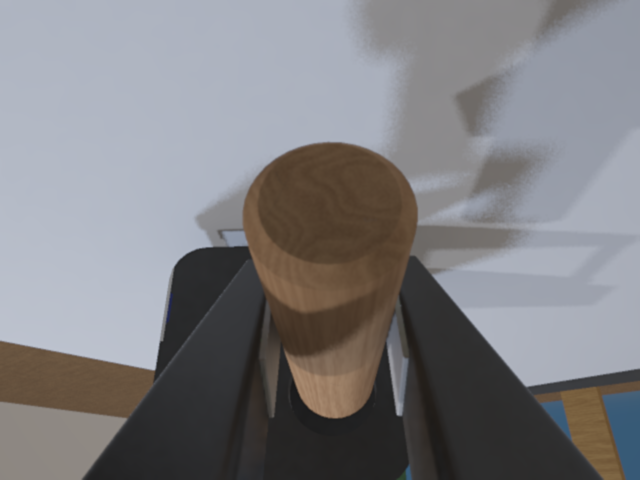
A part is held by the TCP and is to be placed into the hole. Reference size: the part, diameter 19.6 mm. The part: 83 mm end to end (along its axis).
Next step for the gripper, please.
It's lined up and straight, so push it straight in.
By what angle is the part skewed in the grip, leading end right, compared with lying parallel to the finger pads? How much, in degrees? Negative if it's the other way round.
0.1
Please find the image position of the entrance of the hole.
x=332, y=388
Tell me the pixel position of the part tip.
x=334, y=379
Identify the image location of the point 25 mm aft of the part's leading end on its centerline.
x=333, y=352
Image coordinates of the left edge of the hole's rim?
x=288, y=389
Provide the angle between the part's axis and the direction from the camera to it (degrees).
12.9 degrees
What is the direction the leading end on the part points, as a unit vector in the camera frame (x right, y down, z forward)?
[0.03, 0.48, 0.87]
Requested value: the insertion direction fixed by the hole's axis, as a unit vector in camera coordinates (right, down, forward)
[0.03, 0.48, 0.87]
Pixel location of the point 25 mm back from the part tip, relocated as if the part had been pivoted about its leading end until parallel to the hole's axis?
x=334, y=352
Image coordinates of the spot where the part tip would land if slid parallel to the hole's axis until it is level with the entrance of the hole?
x=334, y=384
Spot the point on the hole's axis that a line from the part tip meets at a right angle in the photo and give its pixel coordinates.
x=331, y=383
